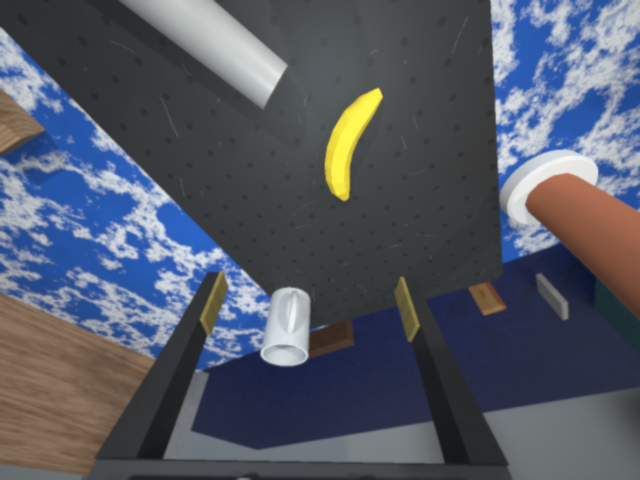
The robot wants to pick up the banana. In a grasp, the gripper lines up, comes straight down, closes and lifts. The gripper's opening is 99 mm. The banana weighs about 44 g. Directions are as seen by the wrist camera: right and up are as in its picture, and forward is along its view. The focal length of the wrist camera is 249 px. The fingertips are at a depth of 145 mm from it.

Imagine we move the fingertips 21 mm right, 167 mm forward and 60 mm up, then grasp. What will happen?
The fingers miss it, and close on air.

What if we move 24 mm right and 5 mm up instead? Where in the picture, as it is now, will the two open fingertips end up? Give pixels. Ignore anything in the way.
[268, 270] and [438, 276]

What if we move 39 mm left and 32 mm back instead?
[113, 290] and [333, 297]

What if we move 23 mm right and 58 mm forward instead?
[281, 267] and [402, 272]
